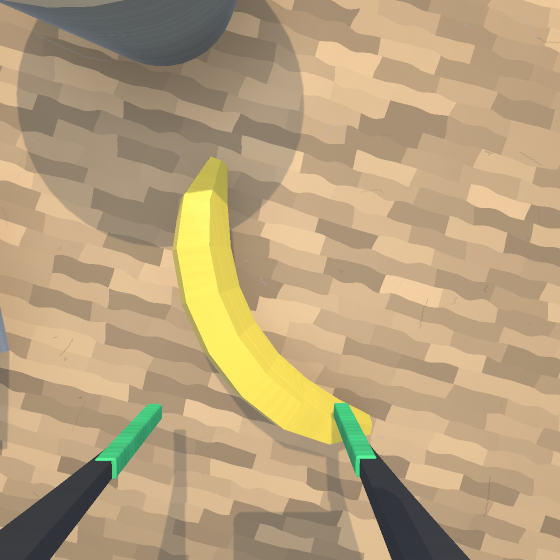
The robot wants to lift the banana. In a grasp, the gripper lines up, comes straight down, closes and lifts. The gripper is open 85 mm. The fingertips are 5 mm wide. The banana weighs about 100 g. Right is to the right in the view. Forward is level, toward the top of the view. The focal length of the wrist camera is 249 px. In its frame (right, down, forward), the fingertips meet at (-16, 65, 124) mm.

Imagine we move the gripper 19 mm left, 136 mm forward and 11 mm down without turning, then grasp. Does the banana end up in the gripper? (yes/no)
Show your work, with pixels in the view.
Open fingertips: (129, 142) and (294, 142)
Their height above the table: 19 mm
Way in: clear.
Between the pads: nothing. They close 14 mm short of it.
Answer: no
